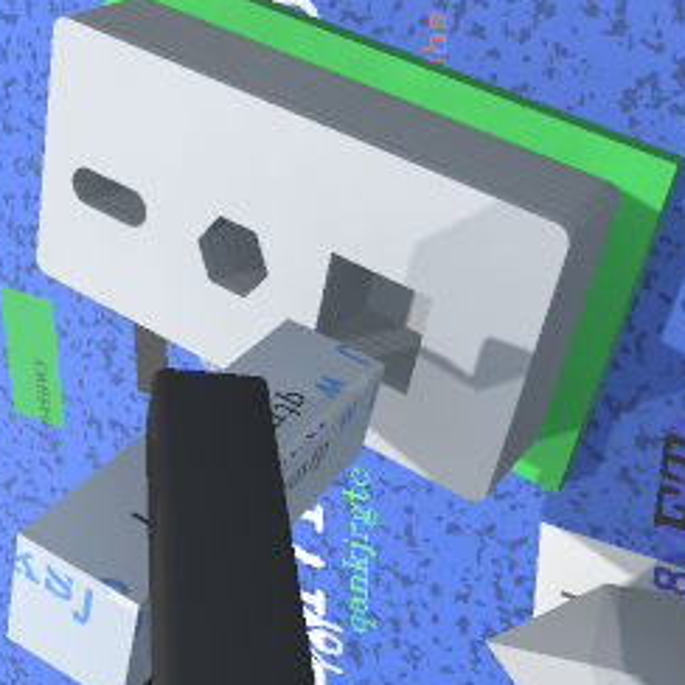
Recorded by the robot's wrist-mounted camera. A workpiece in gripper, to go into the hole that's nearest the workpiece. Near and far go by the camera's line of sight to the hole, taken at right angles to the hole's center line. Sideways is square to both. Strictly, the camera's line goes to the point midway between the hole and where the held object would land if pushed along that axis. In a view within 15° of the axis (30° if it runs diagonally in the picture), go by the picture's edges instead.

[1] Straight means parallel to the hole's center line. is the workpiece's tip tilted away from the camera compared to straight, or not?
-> yes
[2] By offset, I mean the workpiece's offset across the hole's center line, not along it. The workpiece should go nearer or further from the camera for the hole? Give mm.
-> Nearer, 5.5 mm.
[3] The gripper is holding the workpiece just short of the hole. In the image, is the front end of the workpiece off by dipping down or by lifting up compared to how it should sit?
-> up
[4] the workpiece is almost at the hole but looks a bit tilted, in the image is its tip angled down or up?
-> its tip is angled up.
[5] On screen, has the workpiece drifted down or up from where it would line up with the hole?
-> Down
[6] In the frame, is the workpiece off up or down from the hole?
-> down
